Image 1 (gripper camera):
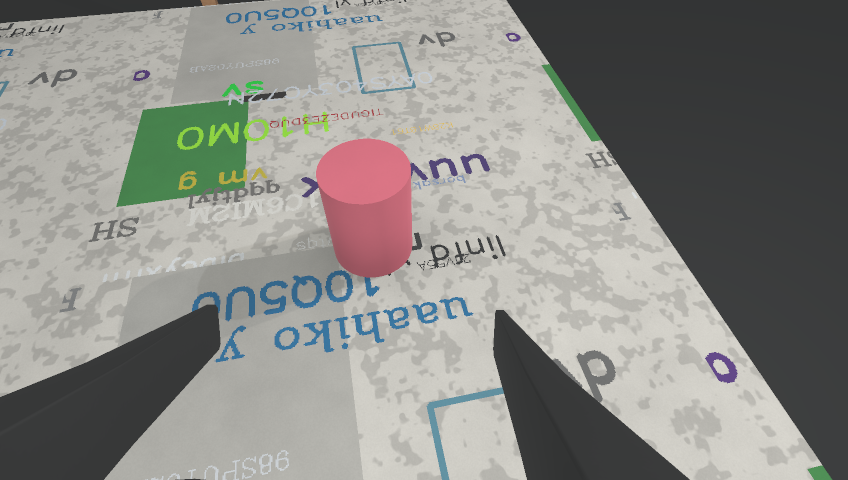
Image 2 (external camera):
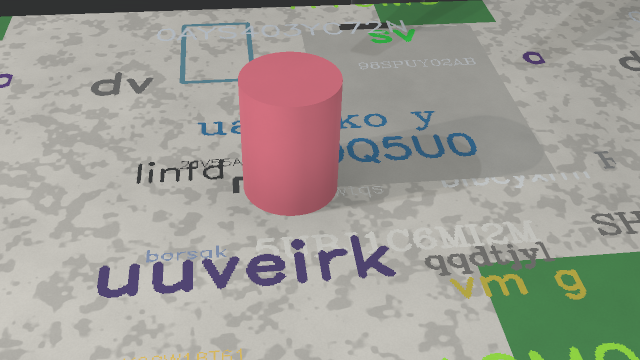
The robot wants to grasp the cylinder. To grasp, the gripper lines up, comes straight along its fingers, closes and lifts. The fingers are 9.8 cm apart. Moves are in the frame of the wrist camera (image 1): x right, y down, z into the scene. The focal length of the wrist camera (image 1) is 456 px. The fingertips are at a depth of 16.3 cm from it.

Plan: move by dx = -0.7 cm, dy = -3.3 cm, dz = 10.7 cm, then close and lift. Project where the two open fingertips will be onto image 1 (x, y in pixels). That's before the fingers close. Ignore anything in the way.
(288, 236) and (454, 239)

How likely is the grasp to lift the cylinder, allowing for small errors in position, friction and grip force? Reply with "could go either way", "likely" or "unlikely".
likely

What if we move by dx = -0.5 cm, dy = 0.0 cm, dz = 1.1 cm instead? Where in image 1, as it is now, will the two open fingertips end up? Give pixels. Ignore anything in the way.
(218, 321) and (475, 326)

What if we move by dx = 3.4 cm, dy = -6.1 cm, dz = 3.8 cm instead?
(335, 171) and (558, 175)

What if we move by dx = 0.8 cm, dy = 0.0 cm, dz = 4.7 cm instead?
(282, 306) and (495, 310)

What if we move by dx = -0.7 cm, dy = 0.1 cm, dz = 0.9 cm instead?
(210, 324) and (471, 330)

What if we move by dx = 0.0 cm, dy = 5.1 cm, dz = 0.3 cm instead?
(223, 464) and (492, 470)

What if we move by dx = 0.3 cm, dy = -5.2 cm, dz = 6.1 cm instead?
(281, 195) and (481, 199)

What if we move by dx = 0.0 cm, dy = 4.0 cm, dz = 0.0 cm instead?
(219, 438) and (494, 444)

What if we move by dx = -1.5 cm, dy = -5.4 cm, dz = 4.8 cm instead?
(232, 188) and (444, 192)
